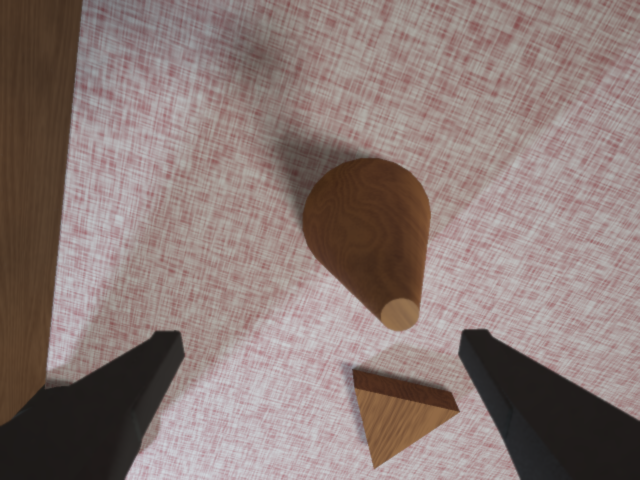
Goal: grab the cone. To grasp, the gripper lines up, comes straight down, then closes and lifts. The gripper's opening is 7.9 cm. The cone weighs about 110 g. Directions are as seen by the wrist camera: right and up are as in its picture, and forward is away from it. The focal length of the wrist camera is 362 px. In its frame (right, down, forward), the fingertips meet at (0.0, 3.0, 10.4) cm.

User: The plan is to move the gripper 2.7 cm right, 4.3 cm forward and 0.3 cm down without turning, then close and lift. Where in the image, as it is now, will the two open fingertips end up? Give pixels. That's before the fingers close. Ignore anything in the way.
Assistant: (290, 320) and (485, 319)

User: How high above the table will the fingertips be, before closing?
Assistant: 8.1 cm

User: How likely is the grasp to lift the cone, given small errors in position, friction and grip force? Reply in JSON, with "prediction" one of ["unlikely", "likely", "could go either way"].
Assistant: {"prediction": "unlikely"}

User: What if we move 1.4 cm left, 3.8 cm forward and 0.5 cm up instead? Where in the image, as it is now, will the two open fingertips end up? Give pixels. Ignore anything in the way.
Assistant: (183, 302) and (384, 301)

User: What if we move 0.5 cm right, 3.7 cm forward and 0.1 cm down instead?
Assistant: (233, 320) and (436, 319)

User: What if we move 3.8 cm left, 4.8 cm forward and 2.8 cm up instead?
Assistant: (136, 244) and (325, 243)

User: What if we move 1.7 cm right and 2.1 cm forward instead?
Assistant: (256, 325) and (484, 324)

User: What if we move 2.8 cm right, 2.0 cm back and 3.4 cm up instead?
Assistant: (270, 219) and (613, 217)

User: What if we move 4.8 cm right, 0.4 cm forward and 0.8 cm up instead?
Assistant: (348, 311) and (614, 310)

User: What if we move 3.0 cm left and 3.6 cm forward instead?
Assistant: (140, 317) and (345, 316)
